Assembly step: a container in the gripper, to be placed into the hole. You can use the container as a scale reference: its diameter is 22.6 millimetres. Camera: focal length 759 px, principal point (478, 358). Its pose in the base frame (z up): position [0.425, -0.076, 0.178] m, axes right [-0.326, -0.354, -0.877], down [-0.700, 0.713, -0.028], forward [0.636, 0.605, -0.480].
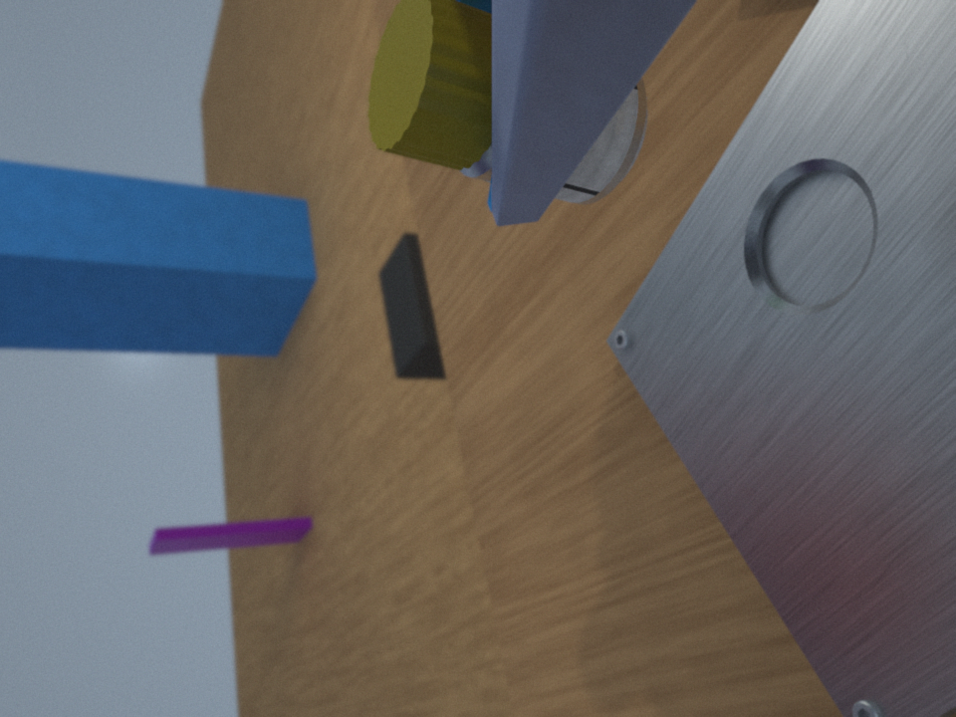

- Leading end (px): (607, 135)
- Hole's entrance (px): (804, 237)
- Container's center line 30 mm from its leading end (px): (438, 83)
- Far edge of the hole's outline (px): (754, 226)
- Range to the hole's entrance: 16.9 cm
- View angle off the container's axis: 55 degrees
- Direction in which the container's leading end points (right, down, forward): [0.87, 0.10, 0.49]
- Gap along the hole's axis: 56.5 mm
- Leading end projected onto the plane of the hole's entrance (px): (838, 184)
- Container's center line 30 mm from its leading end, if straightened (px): (436, 99)
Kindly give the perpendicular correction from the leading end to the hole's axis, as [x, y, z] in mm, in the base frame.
[-1.2, 11.8, 0.0]
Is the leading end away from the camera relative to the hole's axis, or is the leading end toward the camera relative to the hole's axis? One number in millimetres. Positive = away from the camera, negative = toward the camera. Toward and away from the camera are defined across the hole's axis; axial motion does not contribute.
-4.1
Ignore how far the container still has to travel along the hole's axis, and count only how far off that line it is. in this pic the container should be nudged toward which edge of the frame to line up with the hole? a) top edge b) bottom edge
b
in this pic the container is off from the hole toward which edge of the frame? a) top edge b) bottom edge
a
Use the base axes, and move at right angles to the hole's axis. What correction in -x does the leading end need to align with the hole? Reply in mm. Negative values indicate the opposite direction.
1.2
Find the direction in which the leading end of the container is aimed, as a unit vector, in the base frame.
[-0.04, 0.06, -1.00]
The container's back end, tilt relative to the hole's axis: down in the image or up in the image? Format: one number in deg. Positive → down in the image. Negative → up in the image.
-4
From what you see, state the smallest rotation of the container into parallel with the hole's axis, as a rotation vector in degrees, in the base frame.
[-3, -2, 0]
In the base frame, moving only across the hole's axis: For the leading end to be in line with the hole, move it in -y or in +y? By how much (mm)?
+y, 11.8 mm
